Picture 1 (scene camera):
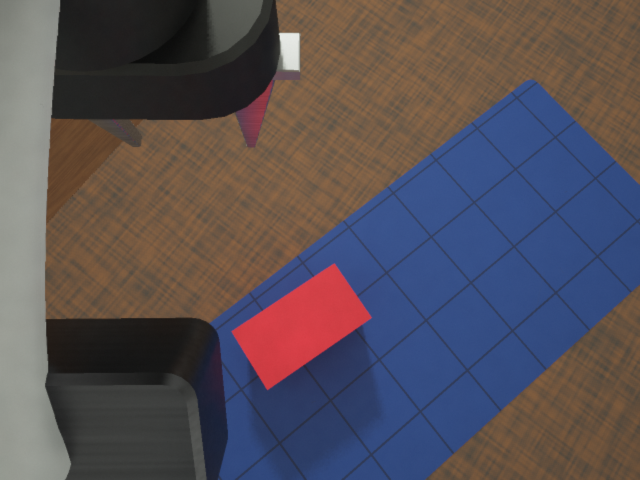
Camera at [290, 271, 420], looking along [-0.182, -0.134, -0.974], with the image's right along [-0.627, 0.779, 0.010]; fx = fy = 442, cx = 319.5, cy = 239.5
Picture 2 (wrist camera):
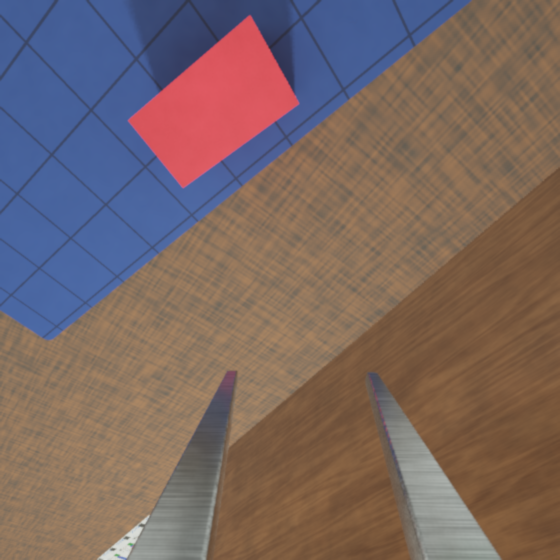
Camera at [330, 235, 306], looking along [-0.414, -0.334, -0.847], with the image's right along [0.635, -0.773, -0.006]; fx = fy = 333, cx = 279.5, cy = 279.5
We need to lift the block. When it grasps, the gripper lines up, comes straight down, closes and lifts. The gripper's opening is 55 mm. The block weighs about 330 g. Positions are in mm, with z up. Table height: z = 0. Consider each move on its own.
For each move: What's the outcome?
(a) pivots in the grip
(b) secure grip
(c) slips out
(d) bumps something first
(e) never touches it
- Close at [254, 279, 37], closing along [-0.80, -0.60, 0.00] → c
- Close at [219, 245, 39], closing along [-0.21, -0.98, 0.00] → e
